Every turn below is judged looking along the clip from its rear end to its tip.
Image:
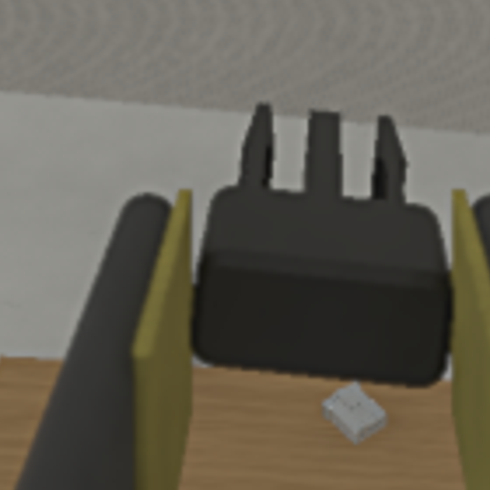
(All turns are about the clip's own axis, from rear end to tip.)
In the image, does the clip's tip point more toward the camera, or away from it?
Away
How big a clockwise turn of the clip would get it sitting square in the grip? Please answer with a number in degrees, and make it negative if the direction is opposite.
-6
